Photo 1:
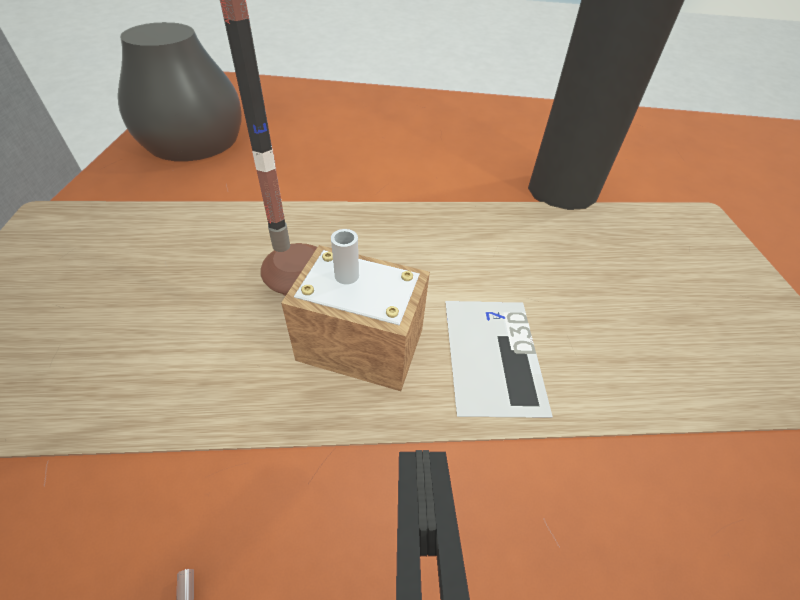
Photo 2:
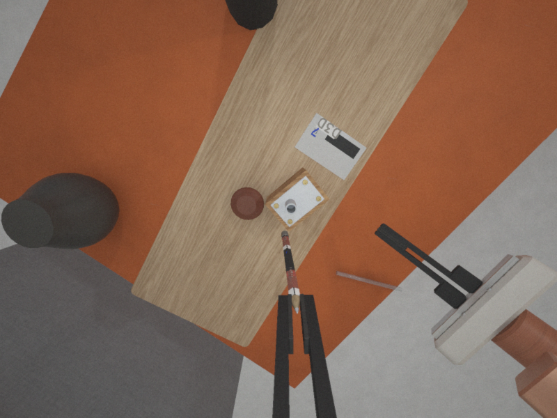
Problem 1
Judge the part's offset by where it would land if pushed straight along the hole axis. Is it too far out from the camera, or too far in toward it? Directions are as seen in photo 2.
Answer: Too far out from the camera, 29 mm.
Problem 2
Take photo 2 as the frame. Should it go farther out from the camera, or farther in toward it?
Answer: Farther in toward the camera, 29 mm.
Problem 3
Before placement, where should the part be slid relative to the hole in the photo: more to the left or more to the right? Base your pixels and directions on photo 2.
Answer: It should be slid more to the right.
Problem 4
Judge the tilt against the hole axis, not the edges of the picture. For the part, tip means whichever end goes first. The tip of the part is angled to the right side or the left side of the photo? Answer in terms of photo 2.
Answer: It is angled to the left side.
